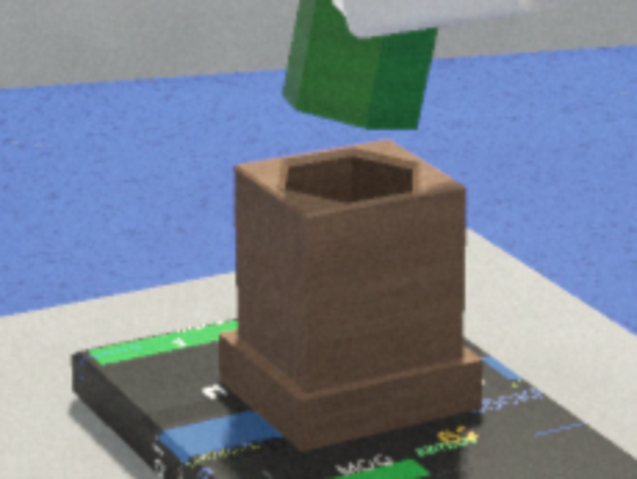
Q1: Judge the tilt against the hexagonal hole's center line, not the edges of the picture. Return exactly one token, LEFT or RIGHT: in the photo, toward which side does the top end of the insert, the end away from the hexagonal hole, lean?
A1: RIGHT
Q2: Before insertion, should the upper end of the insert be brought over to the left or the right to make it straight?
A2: left
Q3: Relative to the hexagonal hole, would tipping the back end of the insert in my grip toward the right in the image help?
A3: No
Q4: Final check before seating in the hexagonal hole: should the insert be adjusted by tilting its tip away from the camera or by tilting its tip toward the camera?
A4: It should be adjusted by tilting its tip 8° away from the camera.
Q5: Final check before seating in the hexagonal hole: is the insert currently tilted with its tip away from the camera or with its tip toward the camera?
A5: It is tilted with its tip 8° toward the camera.
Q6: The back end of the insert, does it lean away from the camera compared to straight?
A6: Yes
